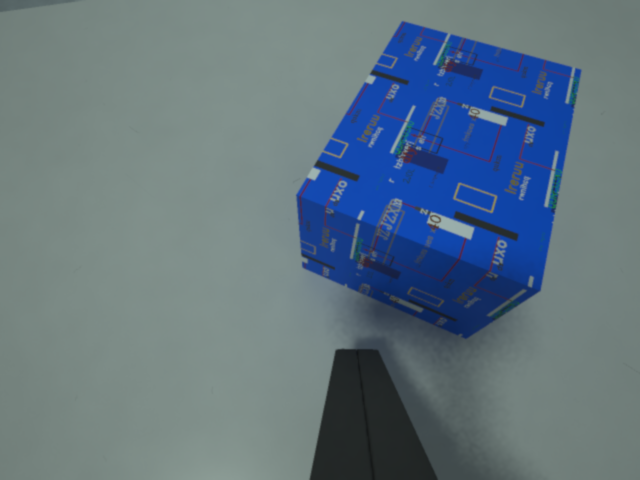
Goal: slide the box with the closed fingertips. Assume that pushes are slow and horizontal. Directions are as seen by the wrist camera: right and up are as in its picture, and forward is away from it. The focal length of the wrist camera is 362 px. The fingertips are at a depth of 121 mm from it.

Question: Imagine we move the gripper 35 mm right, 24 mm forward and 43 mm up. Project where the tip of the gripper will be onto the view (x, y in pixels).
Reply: [437, 230]

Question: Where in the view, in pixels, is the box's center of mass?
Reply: [433, 175]

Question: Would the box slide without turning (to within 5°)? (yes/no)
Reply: no

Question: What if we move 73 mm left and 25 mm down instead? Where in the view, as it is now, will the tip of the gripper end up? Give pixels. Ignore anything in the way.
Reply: [136, 432]
